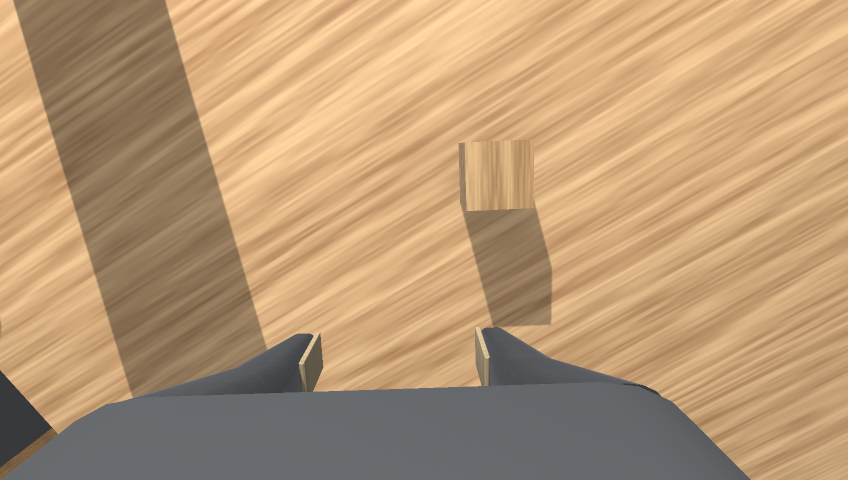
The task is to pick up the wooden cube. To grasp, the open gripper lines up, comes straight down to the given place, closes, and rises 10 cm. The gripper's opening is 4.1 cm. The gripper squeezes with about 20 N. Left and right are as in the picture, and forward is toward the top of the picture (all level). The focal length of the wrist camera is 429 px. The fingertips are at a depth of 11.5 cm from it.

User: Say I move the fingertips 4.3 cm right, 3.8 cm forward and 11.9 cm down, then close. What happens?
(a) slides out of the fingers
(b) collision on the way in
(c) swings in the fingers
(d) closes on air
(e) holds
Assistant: e

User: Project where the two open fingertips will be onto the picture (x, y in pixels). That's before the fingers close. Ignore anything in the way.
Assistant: (452, 175) and (530, 173)

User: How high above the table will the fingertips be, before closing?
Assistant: 1.3 cm

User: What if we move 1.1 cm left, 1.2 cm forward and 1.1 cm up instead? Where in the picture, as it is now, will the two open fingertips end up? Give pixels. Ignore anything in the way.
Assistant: (262, 324) and (435, 318)

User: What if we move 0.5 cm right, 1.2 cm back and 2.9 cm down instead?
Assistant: (358, 342) and (478, 338)

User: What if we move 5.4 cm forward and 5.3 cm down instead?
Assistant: (346, 143) and (460, 139)

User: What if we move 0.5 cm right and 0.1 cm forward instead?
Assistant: (340, 347) and (493, 342)
